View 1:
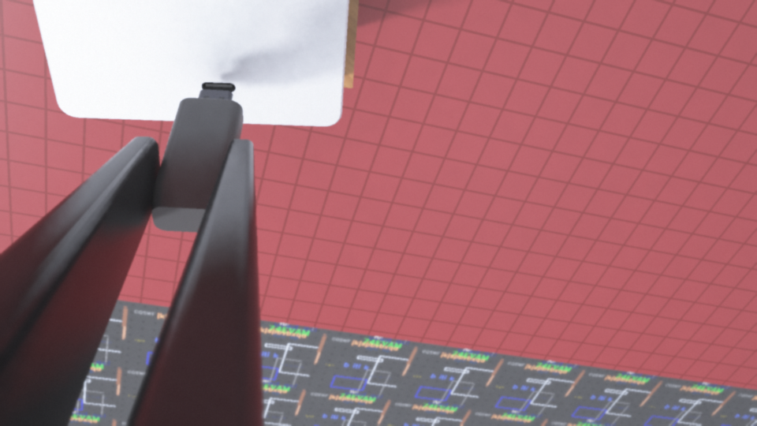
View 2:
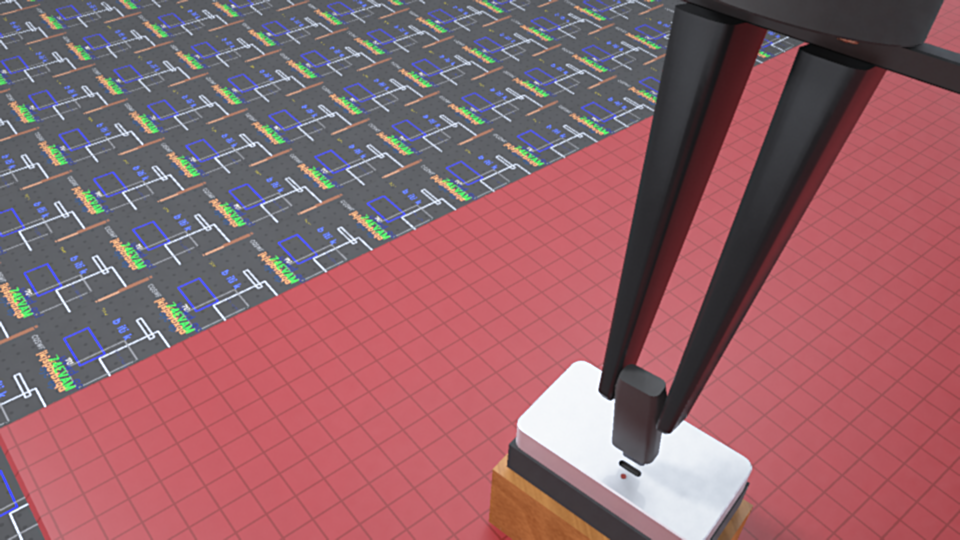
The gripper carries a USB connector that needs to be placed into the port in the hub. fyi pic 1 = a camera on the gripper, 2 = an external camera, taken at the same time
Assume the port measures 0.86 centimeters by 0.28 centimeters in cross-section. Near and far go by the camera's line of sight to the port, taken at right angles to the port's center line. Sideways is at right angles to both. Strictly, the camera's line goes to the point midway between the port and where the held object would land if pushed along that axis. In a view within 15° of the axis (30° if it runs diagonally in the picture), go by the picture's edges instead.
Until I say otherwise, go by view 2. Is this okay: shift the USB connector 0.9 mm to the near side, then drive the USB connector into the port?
Not yet. Swing the USB connector's tail end 4.7° right and 4.1° to the far side, pivoting on its tip. Then make that move, and guide it straight in.
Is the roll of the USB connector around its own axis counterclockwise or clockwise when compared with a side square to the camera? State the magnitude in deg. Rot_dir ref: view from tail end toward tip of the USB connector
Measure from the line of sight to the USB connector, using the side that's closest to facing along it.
25.9° clockwise
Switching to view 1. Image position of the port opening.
(218, 87)
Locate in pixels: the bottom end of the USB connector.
(216, 93)
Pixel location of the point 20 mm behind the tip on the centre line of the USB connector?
(203, 147)
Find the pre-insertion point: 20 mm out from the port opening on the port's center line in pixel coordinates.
(209, 133)
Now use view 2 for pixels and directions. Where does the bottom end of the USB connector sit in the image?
(633, 458)
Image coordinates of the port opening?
(630, 468)
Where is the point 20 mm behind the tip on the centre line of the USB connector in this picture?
(637, 424)
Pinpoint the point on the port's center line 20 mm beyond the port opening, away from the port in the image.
(639, 432)
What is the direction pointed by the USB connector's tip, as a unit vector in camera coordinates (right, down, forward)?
[0.07, 0.71, 0.70]
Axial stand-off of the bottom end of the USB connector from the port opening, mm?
4.5 mm
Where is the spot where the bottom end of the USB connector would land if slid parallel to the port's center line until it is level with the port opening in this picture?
(631, 466)
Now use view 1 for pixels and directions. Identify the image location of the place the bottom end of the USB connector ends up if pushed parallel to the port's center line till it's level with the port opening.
(218, 83)
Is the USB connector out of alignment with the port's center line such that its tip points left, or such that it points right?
right
